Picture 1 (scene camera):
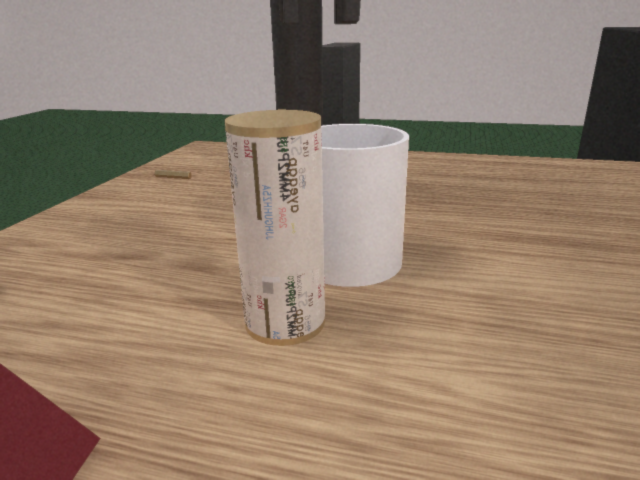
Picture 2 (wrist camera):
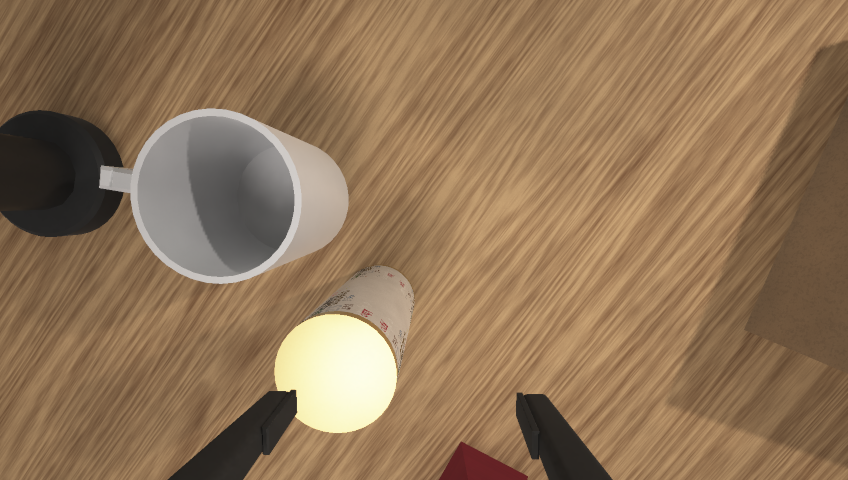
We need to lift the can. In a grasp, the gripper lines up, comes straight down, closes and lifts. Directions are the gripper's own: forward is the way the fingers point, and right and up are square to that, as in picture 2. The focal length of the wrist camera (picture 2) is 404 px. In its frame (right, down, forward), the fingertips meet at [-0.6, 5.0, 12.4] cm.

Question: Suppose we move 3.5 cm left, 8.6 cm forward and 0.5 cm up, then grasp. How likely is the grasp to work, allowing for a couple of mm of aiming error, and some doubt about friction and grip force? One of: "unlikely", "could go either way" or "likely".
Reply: could go either way
